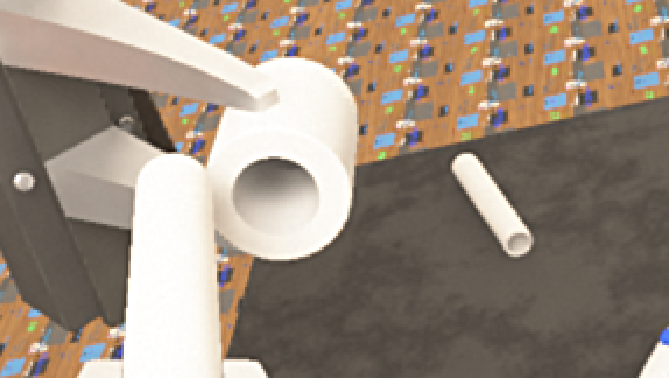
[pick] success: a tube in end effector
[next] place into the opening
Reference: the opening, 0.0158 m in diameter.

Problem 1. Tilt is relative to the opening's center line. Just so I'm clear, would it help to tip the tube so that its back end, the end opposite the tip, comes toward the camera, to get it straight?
No
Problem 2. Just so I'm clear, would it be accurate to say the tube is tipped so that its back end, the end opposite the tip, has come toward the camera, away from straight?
Yes
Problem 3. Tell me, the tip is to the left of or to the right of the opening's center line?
left
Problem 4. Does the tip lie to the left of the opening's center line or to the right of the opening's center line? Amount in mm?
17 mm left
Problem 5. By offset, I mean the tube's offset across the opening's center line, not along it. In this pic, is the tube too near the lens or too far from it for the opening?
Too near
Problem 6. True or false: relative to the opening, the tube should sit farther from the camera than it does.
True
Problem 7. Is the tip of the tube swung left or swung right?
It's swung left.
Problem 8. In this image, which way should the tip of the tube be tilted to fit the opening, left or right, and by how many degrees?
Right, 8 degrees
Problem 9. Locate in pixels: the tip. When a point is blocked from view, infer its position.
(174, 189)
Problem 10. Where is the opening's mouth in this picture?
(276, 196)
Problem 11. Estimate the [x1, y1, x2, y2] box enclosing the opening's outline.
[232, 156, 320, 235]
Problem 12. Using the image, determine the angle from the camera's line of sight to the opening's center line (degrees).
28
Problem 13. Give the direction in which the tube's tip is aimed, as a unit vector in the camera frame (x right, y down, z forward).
[-0.05, -0.45, 0.89]
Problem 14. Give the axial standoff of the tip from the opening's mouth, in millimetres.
9
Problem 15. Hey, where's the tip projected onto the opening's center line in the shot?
(270, 221)
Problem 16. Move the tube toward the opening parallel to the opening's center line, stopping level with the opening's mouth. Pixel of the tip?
(183, 165)
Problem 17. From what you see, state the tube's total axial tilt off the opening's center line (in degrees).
10
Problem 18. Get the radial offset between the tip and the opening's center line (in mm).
17
